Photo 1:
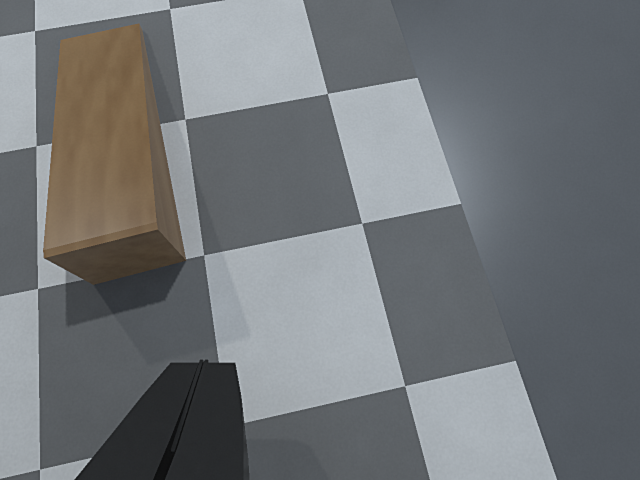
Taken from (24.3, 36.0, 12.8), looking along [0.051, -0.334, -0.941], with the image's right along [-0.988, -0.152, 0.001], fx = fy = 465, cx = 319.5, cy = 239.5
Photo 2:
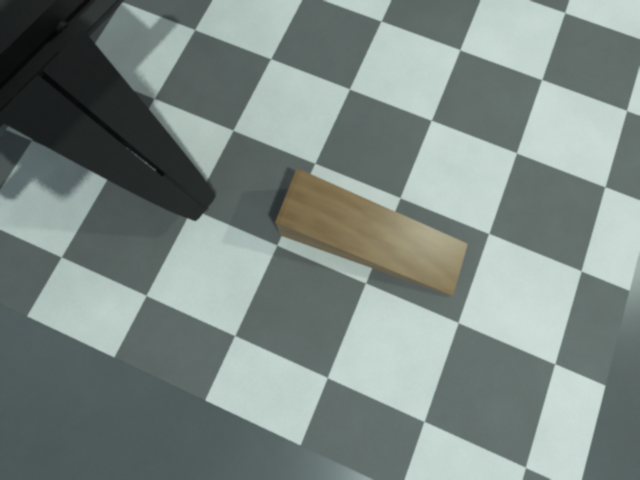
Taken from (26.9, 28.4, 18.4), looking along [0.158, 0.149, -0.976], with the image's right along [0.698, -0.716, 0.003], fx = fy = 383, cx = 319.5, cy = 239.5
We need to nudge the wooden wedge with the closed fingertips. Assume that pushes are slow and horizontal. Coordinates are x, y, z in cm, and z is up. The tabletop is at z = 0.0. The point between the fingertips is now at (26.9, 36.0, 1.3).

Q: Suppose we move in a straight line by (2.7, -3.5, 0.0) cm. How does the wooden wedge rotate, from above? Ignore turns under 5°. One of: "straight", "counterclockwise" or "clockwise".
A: straight
